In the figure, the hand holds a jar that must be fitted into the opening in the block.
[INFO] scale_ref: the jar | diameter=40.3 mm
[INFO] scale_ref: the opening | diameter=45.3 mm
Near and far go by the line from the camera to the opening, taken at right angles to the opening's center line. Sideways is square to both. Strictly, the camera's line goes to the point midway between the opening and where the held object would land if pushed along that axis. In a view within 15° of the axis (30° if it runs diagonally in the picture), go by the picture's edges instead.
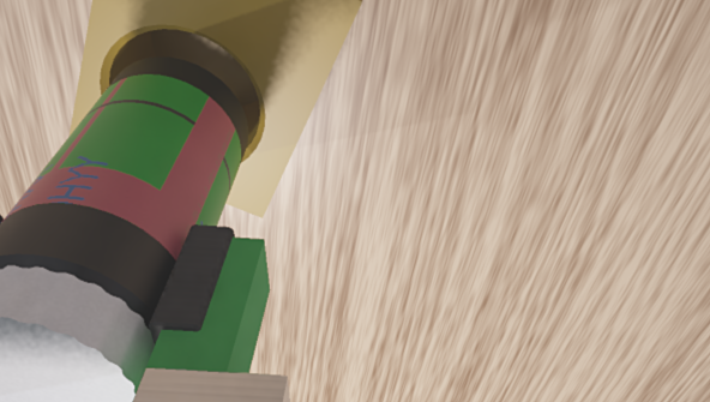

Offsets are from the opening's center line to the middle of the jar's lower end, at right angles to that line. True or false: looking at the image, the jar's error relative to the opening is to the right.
True

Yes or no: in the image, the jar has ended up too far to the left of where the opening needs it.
No

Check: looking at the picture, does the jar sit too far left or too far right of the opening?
Too far right
